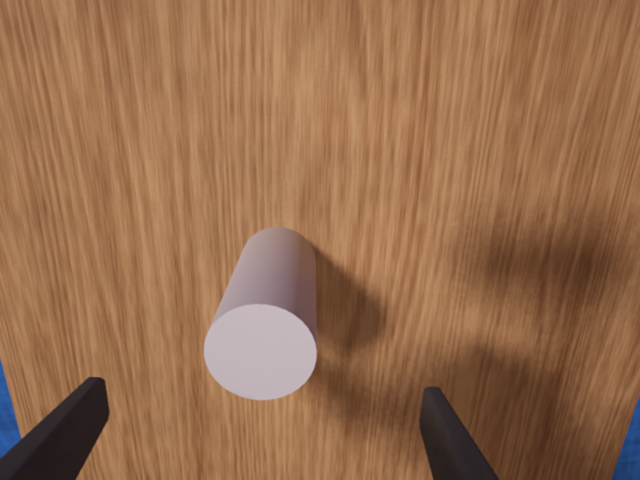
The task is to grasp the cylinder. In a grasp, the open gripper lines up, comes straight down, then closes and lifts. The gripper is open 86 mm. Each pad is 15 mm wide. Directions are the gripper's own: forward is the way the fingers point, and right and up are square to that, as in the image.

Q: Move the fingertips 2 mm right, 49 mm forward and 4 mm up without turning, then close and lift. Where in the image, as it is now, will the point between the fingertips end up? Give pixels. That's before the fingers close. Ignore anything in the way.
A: (284, 302)

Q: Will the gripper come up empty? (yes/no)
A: no
